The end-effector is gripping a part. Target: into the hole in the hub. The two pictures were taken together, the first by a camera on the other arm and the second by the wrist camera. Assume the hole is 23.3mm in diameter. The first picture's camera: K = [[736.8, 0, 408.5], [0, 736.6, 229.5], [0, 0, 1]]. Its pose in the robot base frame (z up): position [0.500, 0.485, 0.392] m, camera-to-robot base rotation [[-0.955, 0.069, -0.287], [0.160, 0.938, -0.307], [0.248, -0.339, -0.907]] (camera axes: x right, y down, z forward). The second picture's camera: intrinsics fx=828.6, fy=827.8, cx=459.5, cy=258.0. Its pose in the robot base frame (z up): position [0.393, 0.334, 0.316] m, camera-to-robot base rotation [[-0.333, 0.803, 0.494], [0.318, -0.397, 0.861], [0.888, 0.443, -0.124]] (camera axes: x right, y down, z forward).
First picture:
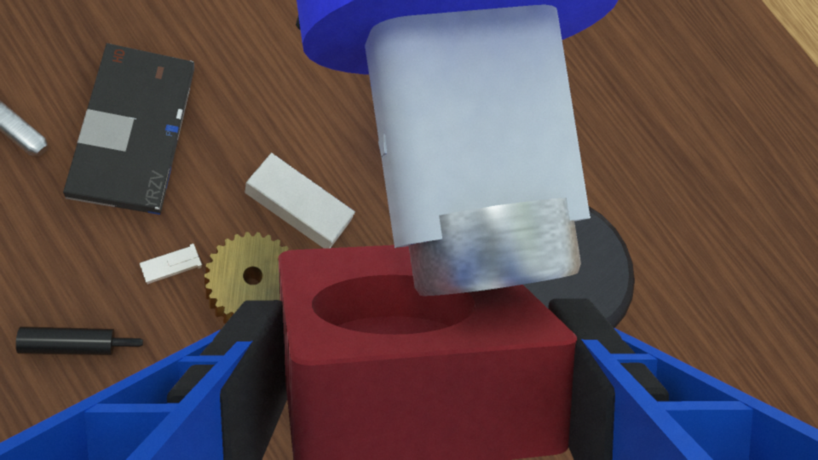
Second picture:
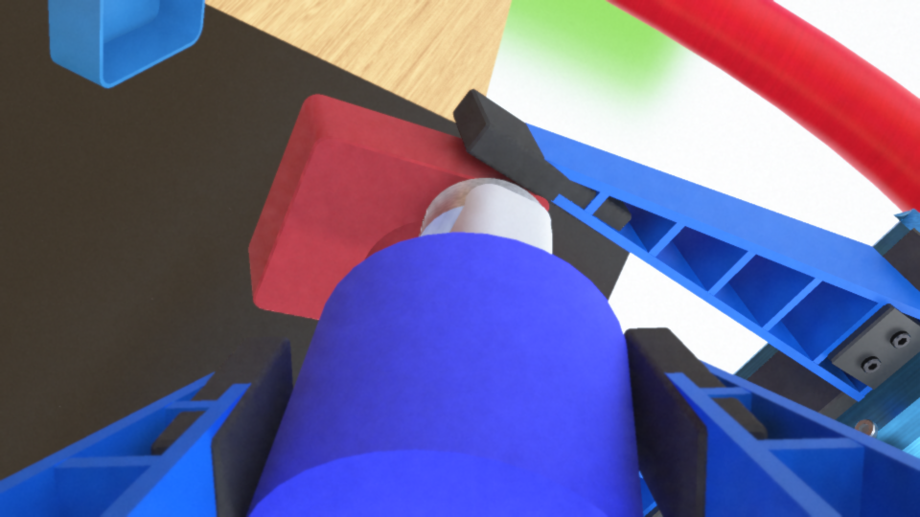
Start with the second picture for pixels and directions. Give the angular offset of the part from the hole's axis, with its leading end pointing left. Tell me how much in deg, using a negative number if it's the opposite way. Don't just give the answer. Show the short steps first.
Leading end at (486, 232)
50 mm back along its center line: (460, 438)
If it were straight, that would be at (592, 446)
The difference has a component of 118.5 px left
At about 7.82 px/mm, that's 118.5 / 7.82 = 15.2 mm
Its rear end leans asin(15.2 / 50) = 18° that way, so its leading end points right
Final answer: -18

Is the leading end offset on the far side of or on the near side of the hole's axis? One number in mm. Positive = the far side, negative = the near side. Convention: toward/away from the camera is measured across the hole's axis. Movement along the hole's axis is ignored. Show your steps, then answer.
The second picture: leading end at (486, 232), hole at (422, 272)
The first picture: leading end at (498, 283), hole at (393, 301)
Let g be the gap along the axis, d the offset away from the second picture's camera, and s the offset to the right in the second picture
s ≈ 13.4 mm
In the second picture it looks -2.8 mm out along the axis: 0.63 g + 0.77 d - 0.05 s = -2.8
In the first picture it looks 2.5 mm out along the axis: 0.93 g - 0.29 d - 0.21 s = 2.5
Solving: g = 3.9 mm, d = -5.9 mm
Final answer: -5.9

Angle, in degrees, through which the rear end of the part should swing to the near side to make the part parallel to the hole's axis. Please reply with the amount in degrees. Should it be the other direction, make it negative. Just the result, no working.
-10
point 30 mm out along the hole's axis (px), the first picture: (394, 88)
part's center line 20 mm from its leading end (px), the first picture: (476, 140)
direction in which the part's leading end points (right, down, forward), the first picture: [0.15, 0.99, -0.04]
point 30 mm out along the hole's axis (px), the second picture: (463, 386)
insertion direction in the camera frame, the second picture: [-0.25, -0.58, 0.78]
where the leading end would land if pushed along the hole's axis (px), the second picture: (480, 220)
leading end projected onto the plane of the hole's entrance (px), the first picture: (496, 309)

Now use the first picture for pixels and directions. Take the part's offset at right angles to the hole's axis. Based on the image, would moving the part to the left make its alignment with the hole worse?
No

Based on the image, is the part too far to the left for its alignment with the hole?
No
